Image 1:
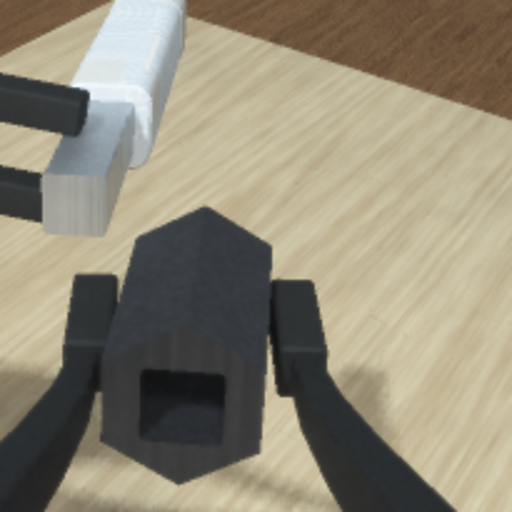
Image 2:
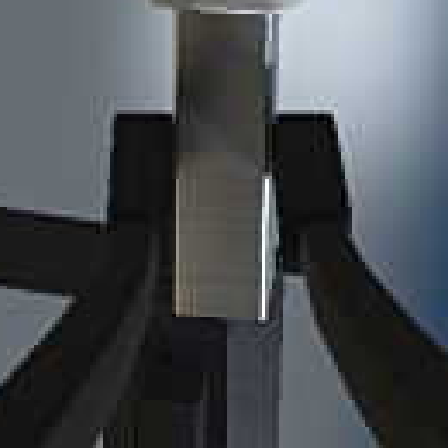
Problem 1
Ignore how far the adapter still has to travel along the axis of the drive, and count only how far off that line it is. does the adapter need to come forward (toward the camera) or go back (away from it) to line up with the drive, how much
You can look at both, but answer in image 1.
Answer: forward, 1.5 mm
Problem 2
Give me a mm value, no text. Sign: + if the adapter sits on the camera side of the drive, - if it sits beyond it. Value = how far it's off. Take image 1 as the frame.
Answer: -1.5
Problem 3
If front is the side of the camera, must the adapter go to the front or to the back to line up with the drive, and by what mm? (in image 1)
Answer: To the front, 1.5 mm.
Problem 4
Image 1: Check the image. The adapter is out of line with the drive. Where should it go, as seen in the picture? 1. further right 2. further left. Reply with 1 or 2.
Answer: 2
